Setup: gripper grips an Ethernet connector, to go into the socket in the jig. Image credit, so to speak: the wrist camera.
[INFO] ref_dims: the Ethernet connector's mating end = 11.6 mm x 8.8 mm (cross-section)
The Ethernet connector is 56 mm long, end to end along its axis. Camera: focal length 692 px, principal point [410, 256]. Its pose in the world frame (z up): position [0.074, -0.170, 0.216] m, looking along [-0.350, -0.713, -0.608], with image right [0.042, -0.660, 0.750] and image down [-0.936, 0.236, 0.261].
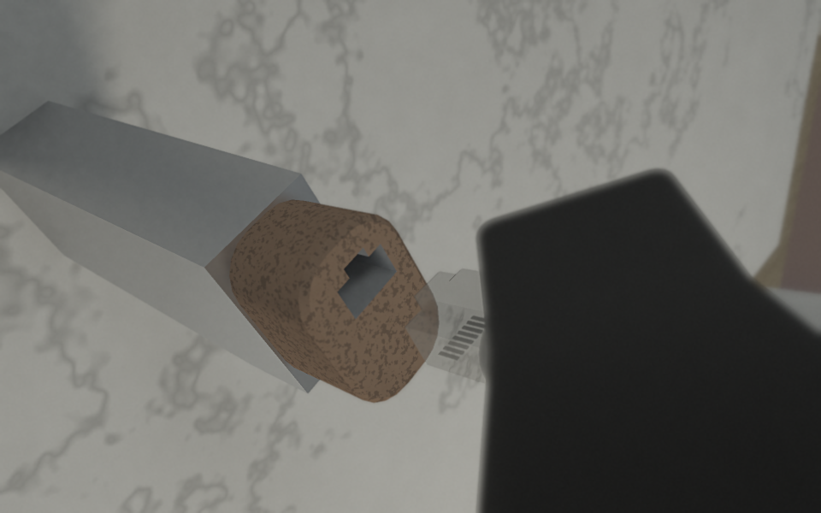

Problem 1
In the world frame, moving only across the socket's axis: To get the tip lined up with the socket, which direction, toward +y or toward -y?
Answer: -y

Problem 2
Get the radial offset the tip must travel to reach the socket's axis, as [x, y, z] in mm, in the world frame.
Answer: [-4.7, -12.9, 1.4]

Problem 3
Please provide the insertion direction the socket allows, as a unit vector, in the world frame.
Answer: [-0.11, -0.07, -0.99]

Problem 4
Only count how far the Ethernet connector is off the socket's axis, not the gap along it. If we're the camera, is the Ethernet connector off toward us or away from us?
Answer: toward us

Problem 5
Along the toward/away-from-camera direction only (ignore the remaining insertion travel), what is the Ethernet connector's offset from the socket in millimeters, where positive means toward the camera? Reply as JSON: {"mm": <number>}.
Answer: {"mm": 13.7}

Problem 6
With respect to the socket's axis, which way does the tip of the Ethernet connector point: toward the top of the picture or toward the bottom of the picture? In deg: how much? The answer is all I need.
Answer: 3° down

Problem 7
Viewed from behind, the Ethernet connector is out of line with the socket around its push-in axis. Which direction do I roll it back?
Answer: Counterclockwise

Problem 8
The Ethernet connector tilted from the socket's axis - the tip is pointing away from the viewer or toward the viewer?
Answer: Away

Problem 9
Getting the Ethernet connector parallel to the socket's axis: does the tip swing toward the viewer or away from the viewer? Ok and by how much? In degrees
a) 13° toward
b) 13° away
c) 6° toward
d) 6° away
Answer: c

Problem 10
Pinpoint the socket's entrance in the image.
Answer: [368, 281]

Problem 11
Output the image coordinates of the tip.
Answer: [443, 315]

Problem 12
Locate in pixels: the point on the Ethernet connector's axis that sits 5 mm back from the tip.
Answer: [470, 322]

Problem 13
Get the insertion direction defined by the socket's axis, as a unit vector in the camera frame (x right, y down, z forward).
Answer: [-0.70, -0.17, 0.69]

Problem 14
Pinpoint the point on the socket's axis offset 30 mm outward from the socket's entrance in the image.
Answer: [505, 321]

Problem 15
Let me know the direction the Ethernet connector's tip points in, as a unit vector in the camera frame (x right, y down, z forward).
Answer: [-0.64, -0.10, 0.76]

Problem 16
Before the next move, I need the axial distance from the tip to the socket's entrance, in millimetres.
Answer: 29.9

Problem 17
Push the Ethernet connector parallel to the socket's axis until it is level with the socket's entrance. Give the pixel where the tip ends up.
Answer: [305, 272]
